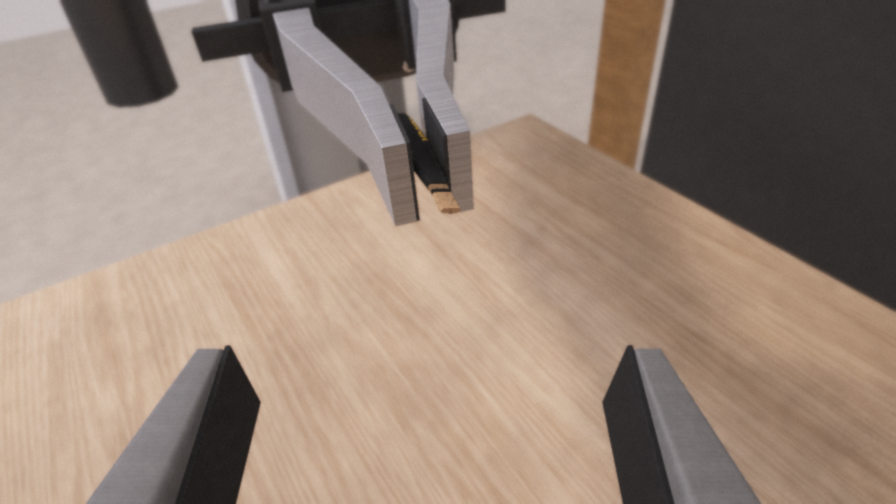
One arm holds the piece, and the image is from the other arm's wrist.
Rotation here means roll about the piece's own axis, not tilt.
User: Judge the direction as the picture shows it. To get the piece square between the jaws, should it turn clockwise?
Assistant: no

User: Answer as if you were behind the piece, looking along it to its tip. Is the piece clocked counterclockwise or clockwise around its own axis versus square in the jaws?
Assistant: counterclockwise
